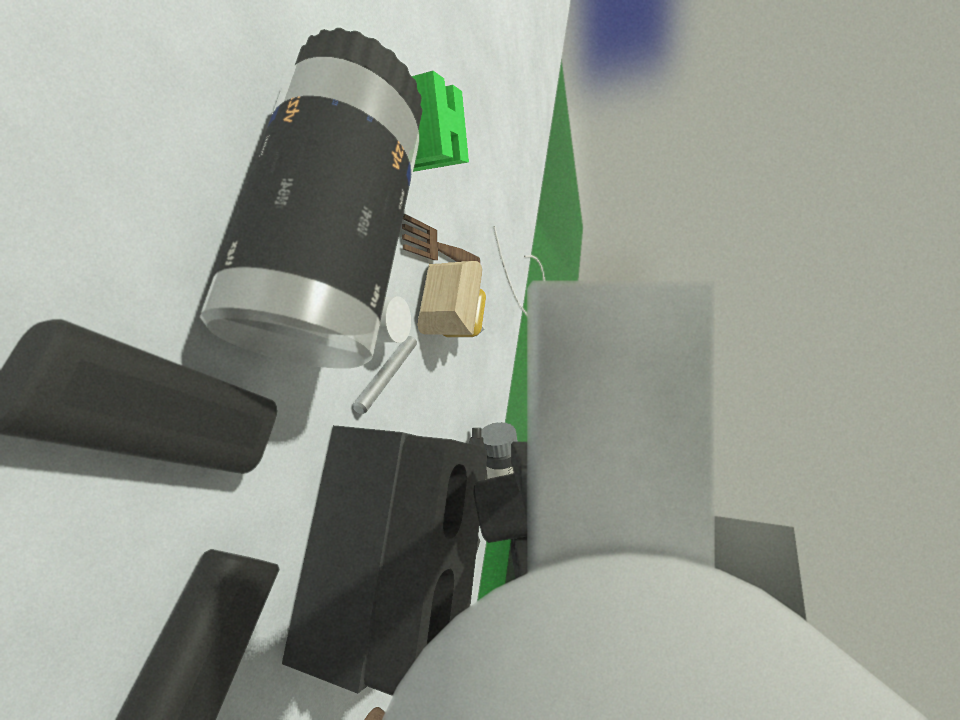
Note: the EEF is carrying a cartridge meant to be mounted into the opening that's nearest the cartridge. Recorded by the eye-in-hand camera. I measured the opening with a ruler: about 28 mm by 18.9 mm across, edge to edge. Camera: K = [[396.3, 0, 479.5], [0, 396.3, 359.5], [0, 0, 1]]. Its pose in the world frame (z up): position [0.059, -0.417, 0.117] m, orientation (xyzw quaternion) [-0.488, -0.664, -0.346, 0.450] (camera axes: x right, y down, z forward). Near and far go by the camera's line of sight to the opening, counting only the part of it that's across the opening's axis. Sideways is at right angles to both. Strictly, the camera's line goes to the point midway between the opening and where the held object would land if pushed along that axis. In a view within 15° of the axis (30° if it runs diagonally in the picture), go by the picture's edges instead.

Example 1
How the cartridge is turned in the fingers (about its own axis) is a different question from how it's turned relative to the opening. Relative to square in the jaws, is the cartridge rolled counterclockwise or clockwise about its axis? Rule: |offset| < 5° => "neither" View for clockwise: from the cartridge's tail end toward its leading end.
clockwise
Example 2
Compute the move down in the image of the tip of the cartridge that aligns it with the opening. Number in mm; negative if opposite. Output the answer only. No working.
-2.3
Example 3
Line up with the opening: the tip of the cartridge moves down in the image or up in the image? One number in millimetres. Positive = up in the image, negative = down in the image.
2.3
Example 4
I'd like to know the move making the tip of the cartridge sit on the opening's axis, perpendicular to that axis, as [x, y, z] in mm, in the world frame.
[-3.0, -7.0, 0.0]
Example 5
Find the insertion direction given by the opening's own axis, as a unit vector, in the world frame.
[0.00, 0.00, -1.00]
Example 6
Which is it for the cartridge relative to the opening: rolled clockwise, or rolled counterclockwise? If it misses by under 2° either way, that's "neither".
counterclockwise
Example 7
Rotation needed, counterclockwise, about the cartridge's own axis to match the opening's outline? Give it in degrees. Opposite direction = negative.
-6
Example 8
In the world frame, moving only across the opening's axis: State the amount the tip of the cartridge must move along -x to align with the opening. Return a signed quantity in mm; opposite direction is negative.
3.0
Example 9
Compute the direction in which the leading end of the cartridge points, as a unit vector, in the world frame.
[0.31, -0.01, -0.95]
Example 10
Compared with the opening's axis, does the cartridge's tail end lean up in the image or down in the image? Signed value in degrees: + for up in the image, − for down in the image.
18
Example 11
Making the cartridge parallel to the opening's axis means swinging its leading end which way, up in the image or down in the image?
up
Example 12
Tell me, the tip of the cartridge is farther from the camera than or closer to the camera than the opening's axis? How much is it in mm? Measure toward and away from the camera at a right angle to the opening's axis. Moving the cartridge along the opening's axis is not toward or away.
7.3 mm farther
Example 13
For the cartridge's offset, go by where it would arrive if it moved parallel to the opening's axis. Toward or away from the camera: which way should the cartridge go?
Toward the camera
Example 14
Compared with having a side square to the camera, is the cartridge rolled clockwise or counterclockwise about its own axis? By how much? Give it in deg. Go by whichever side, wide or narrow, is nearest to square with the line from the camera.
5° counterclockwise
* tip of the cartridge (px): [482, 511]
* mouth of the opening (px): [455, 500]
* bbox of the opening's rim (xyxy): [443, 464, 466, 538]
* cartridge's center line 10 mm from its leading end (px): [505, 506]
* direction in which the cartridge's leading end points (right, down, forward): [-0.93, 0.28, 0.25]
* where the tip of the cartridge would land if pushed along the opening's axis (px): [461, 507]
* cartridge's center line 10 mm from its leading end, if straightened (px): [505, 515]
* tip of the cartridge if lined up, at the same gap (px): [476, 504]
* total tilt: 18°
